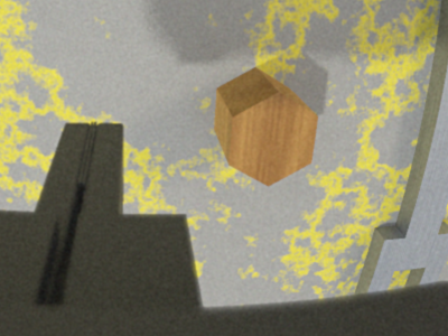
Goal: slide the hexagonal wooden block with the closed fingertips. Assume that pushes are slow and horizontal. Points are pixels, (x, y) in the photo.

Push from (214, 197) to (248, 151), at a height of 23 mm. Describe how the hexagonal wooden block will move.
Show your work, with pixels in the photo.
In the photo, it goes mostly up.
The center of mass is at (262, 123). Projected to the push's height, it's at (264, 127).
The push's line passes through the center of mass.
Pushing up, through the center of mass, slides it with almost no turn.
Answer: It slides along with almost no turn.
